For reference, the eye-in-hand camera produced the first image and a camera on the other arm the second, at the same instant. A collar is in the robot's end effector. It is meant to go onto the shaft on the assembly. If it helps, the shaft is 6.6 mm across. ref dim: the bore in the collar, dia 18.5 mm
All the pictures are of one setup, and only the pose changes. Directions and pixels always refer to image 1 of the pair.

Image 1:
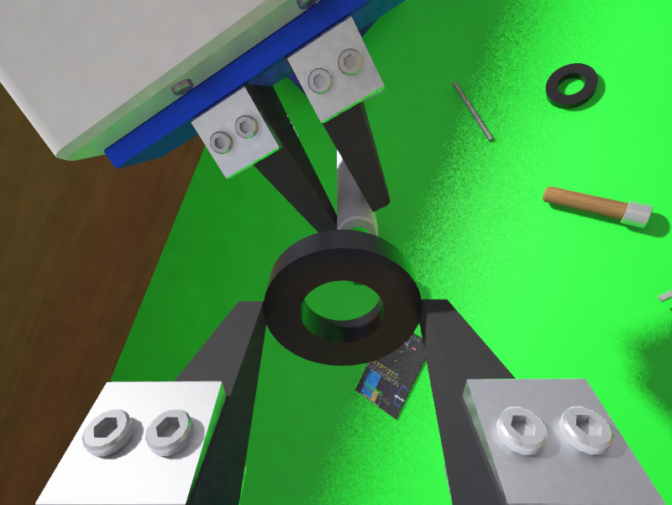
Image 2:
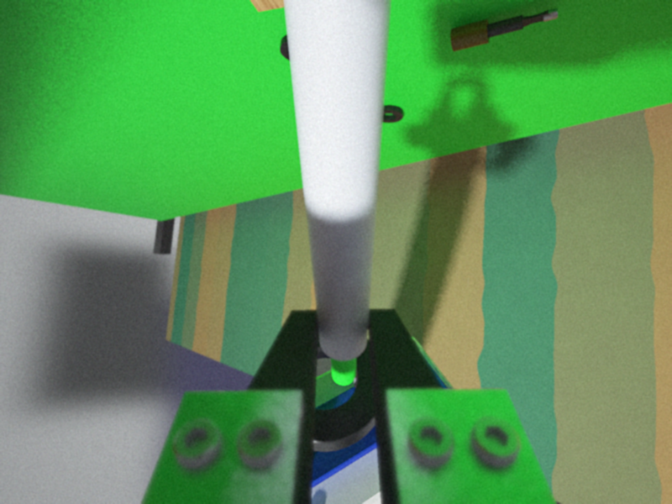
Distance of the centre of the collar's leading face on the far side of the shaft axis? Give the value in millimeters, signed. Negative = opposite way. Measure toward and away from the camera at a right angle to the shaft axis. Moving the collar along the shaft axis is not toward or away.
3

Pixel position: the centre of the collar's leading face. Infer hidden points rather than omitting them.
(341, 291)

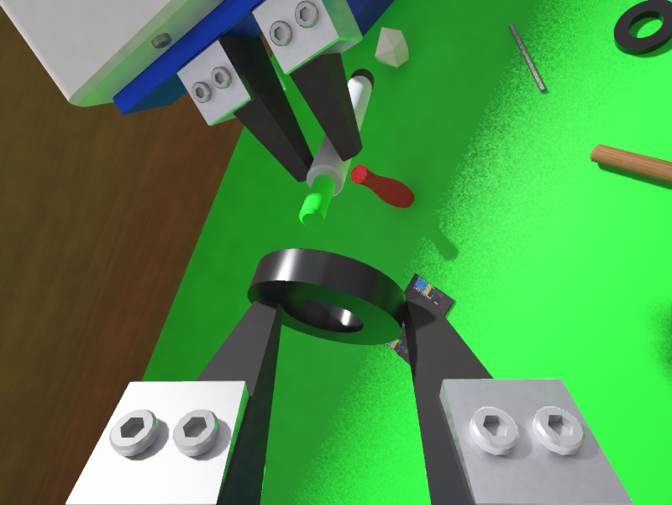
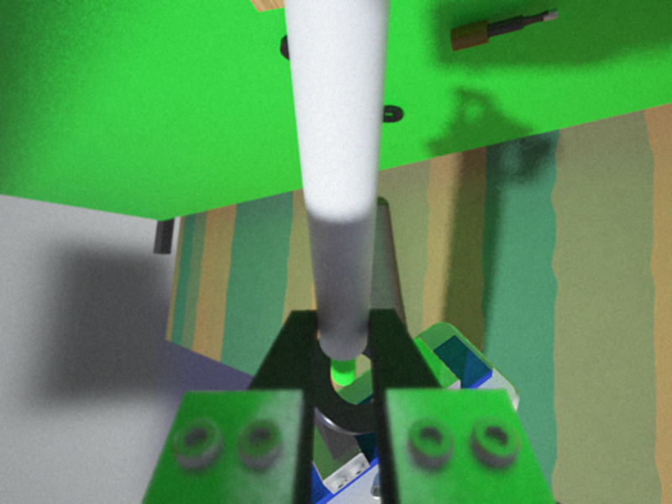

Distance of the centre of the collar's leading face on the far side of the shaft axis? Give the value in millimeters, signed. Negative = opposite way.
2

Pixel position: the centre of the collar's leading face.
(330, 287)

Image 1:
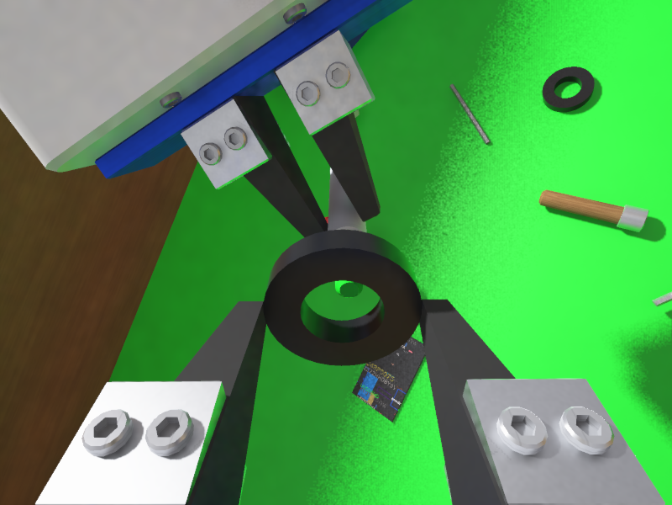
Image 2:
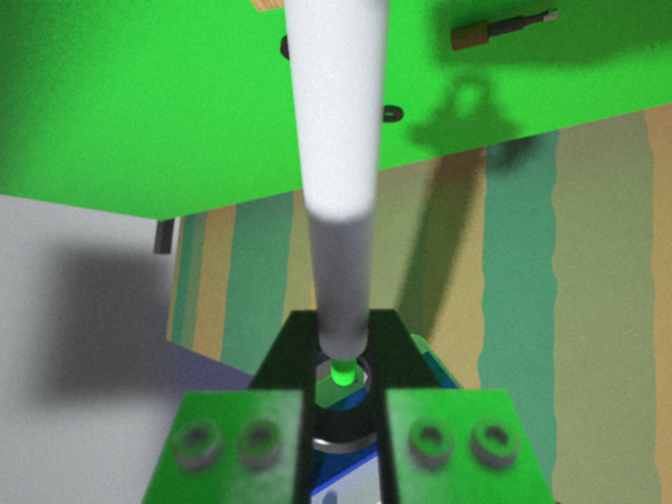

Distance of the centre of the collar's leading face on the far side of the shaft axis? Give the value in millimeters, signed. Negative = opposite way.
0

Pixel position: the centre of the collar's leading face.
(342, 291)
